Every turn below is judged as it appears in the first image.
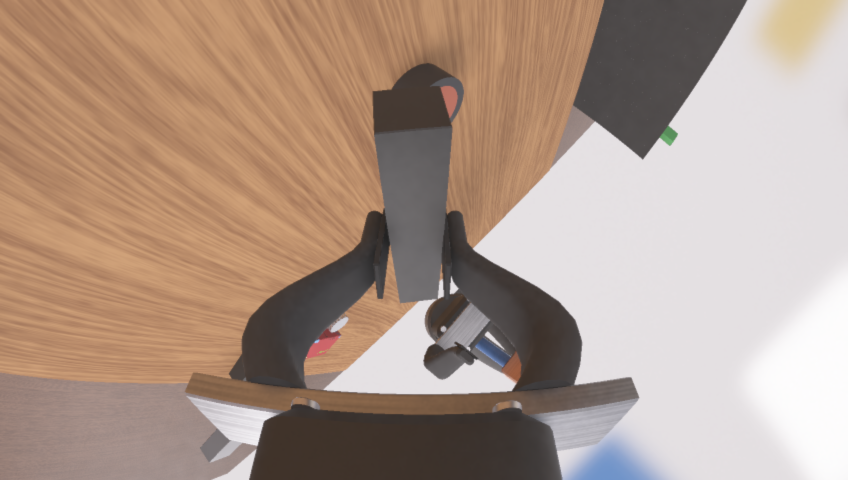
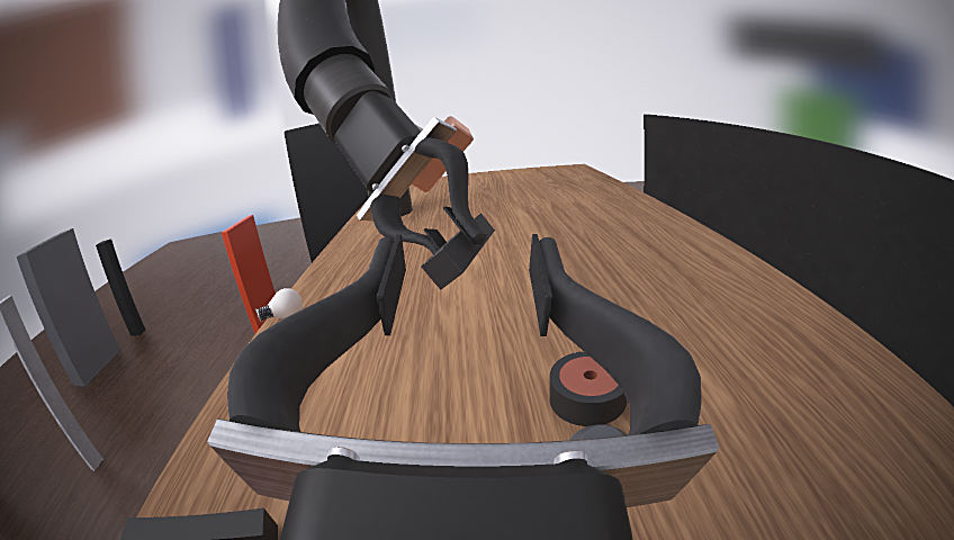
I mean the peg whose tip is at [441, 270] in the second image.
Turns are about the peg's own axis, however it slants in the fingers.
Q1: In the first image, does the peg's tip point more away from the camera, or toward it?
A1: away
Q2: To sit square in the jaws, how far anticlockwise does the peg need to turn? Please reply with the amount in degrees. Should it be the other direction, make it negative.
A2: -7
